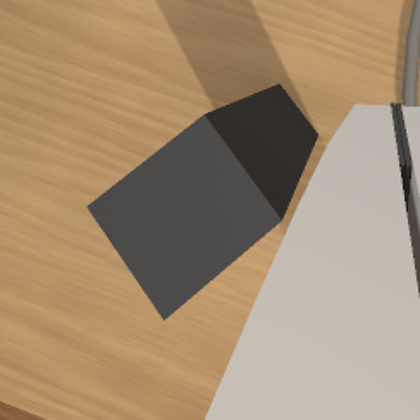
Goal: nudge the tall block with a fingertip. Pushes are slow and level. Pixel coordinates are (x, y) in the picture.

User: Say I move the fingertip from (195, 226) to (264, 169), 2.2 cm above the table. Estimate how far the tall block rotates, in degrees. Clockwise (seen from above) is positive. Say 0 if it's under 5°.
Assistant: -43
